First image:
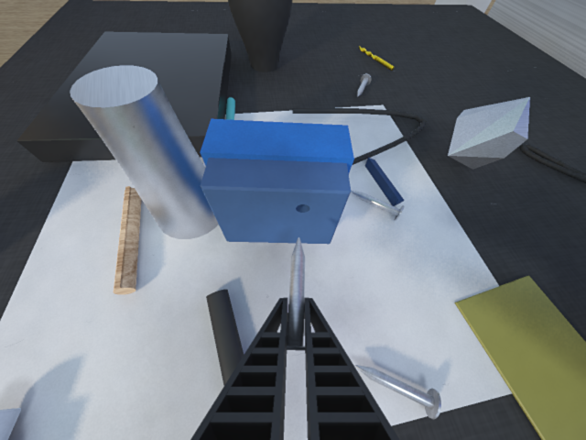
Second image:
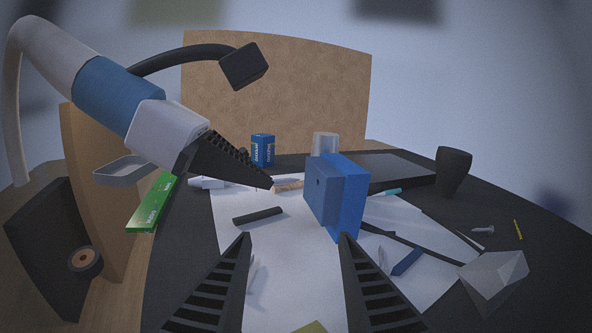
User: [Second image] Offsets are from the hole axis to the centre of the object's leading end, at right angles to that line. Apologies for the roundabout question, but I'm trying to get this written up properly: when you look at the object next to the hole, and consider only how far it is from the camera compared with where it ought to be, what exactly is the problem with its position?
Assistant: It's too far from the camera
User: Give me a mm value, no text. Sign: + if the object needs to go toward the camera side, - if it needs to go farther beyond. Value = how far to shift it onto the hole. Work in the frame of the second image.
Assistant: 0.8
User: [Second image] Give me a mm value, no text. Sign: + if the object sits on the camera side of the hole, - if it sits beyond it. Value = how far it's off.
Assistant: -0.8
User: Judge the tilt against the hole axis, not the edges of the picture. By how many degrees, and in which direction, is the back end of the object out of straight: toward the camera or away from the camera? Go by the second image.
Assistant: 4°, away from the camera
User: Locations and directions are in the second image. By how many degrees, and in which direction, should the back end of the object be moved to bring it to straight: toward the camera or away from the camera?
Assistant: 4°, toward the camera
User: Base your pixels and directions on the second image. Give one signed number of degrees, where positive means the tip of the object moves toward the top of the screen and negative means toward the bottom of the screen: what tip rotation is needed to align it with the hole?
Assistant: -4
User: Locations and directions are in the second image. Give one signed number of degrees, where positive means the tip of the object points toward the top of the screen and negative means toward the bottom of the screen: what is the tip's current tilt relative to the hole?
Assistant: 4
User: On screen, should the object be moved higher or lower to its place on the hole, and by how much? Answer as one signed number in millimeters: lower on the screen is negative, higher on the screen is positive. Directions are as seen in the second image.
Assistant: -3.3 mm
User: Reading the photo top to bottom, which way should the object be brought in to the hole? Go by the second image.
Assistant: Toward the bottom
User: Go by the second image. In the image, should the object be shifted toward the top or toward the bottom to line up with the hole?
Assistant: Toward the bottom
